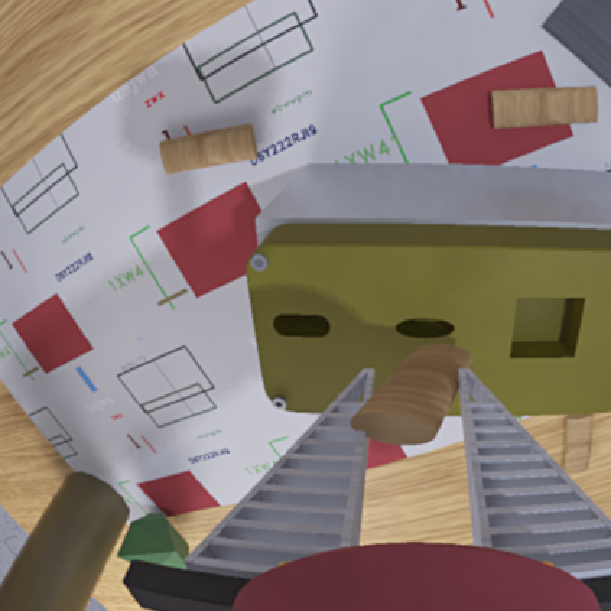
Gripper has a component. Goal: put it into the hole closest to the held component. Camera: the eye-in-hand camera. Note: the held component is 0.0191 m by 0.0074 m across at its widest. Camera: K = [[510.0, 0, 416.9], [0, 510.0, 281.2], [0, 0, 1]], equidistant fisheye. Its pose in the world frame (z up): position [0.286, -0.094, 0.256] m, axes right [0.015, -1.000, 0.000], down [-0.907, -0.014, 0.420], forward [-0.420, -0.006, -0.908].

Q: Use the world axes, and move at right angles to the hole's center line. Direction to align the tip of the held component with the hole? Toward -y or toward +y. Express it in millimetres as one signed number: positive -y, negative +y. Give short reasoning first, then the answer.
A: Move to the right ≈ -5.1 mm, along [0.08, -1.00, 0.00]
Move away from the viewer ≈ -3.7 mm, along [-1.00, -0.08, 0.00]
y: -5.1 × -1.0 + -3.7 × -0.08 = 5.4 mm
Answer: -5.4

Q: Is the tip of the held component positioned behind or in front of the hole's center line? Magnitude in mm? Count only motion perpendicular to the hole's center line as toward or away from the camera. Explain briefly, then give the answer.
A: Tip at (442, 355), hole at (424, 328)
Gap along the axis ≈ 10.7 mm
Pushed straight in, it lands at (441, 337)
Its miss has a component of 9.9 px away from the viewer
Scale that way ≈ 2.65 px/mm
Offset = 9.9 / 2.65 = 3.7 mm
Answer: 3.7 mm behind

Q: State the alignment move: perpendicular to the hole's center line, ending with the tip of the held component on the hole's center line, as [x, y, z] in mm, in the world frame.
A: [3.3, 5.4, 0.0]

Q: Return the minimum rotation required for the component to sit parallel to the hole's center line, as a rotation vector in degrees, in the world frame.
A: [15, -15, 0]

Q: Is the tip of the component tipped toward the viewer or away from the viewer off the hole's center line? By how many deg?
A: 16° away

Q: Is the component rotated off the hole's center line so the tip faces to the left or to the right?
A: Right

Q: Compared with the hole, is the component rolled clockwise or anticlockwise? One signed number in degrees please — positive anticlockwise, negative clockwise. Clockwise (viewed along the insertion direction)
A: 1

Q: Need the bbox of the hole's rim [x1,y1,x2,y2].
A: [395, 318, 454, 338]

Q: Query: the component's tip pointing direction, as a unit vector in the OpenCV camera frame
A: [0.25, -0.16, 0.96]

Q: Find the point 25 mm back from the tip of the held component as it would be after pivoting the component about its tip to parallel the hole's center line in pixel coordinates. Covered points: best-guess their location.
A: (446, 406)
